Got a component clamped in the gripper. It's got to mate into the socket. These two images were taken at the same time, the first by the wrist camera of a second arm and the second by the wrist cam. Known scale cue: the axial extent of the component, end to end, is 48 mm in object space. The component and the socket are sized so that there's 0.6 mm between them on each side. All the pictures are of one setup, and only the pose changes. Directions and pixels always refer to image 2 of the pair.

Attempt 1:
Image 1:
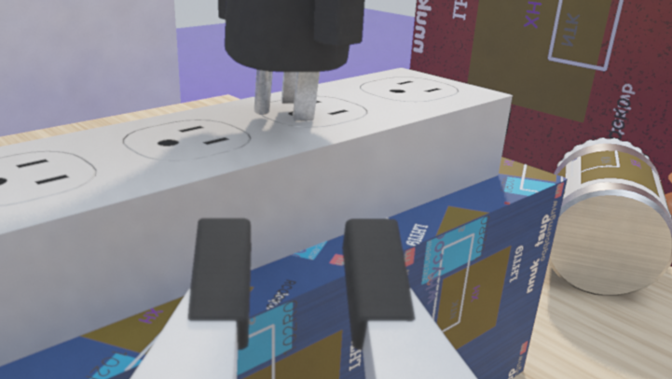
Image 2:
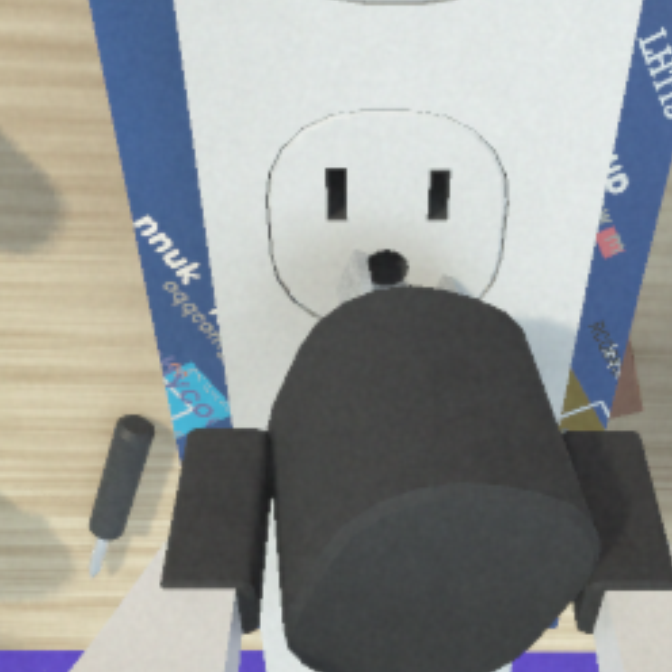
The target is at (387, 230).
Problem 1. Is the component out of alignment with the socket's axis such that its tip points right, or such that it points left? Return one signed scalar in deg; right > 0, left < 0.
-7.4

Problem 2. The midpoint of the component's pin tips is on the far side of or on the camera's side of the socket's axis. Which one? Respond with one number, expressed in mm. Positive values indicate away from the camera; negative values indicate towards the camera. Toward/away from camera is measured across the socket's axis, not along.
11.8
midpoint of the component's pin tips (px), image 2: (379, 310)
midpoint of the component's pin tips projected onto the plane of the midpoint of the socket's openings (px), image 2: (379, 303)
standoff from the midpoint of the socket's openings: 1.3 mm

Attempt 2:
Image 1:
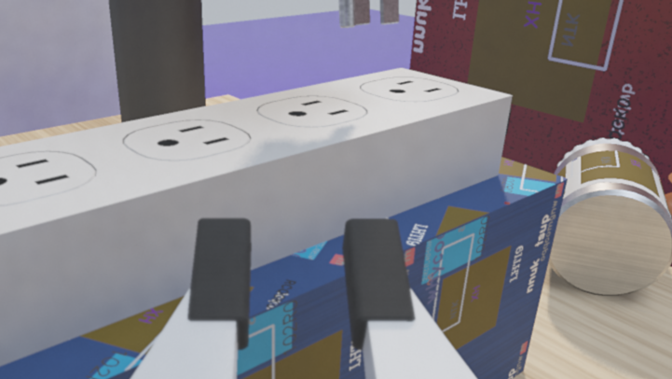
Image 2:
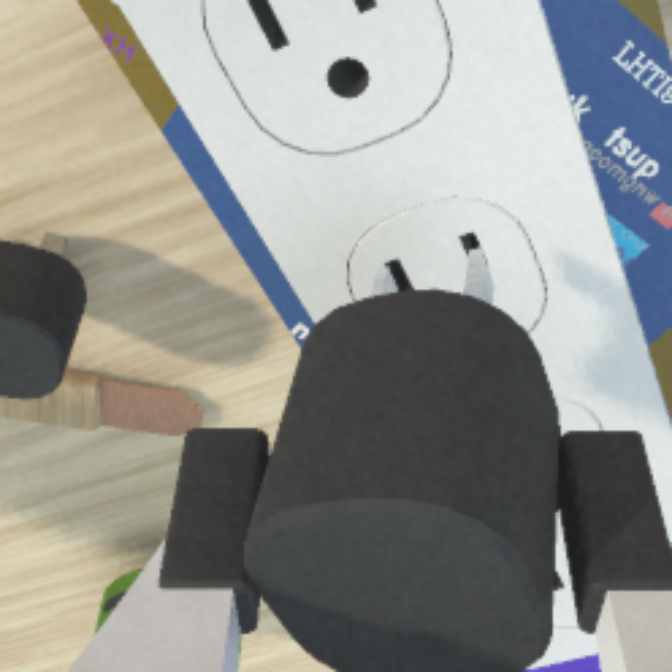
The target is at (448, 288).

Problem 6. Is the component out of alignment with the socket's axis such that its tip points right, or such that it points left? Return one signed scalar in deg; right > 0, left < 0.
9.0

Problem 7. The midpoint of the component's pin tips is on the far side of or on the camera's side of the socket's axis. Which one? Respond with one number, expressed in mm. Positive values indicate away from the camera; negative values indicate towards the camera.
-15.9
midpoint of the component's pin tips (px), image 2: (447, 304)
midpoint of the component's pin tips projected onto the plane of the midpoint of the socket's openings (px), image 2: (439, 204)
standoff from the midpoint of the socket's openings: 24.4 mm

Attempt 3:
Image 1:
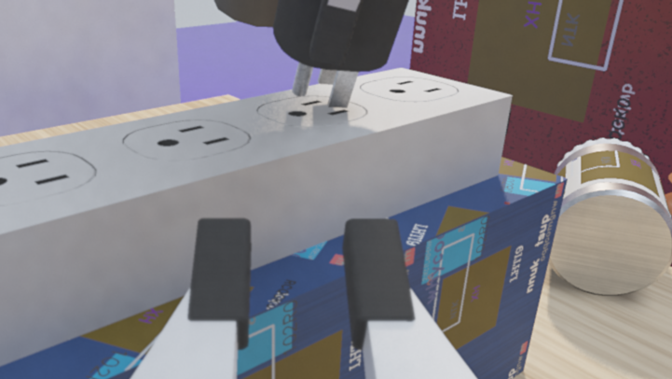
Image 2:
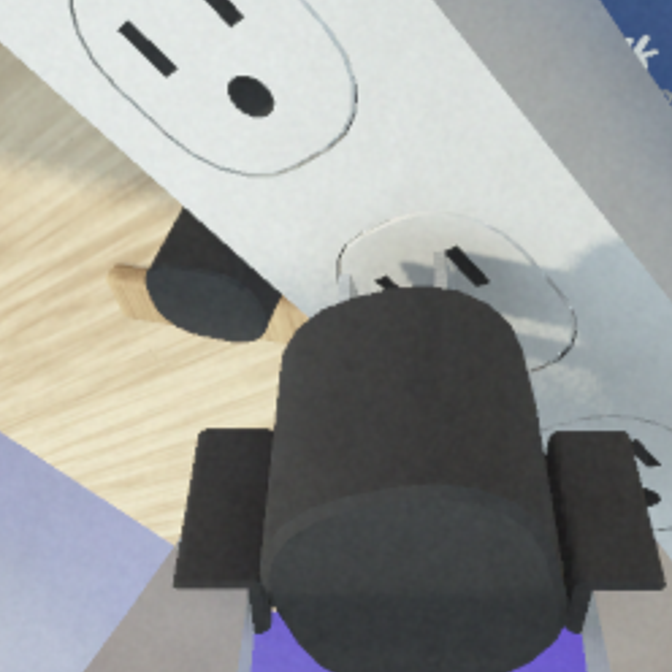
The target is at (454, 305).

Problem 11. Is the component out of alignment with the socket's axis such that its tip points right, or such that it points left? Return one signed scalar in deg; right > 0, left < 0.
-14.0

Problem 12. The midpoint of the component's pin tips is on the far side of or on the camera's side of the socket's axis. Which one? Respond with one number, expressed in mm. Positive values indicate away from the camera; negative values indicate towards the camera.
-0.1
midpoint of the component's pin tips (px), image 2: (408, 309)
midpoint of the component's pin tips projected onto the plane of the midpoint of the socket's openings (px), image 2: (415, 290)
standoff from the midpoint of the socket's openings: 3.5 mm
